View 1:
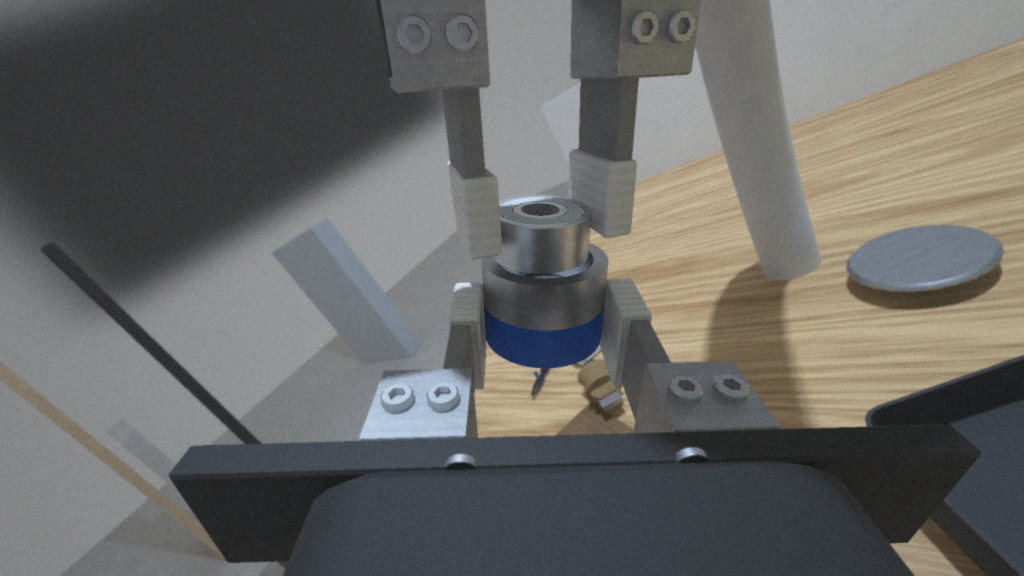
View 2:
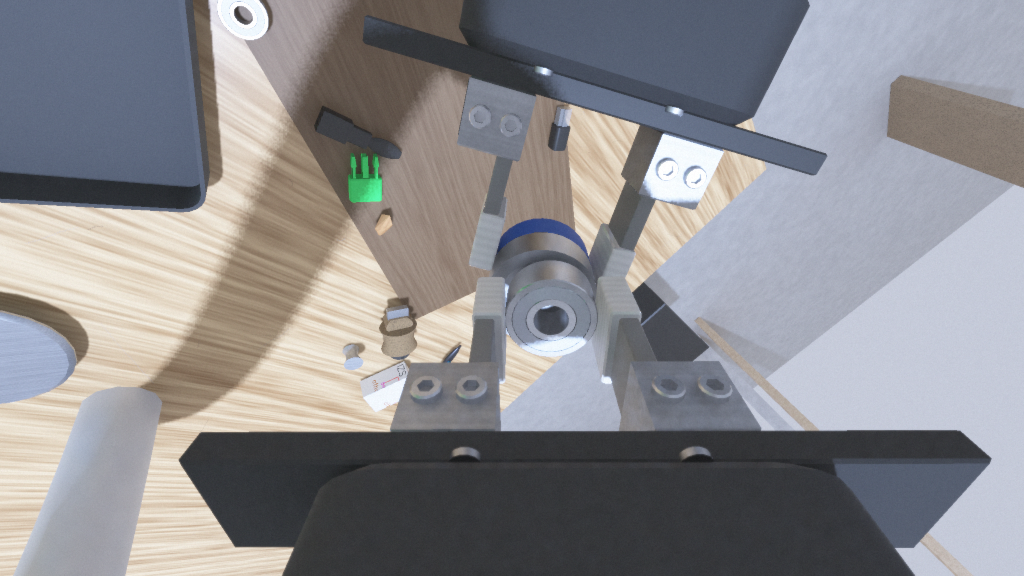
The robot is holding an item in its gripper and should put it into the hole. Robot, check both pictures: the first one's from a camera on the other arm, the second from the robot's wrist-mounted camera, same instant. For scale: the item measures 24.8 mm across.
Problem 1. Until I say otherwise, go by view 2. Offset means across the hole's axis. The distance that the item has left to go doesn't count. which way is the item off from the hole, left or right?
right
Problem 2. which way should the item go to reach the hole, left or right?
left
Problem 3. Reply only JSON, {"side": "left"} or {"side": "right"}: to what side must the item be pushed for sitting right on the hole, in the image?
{"side": "left"}
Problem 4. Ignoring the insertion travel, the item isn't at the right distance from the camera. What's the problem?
It's too close to the camera.
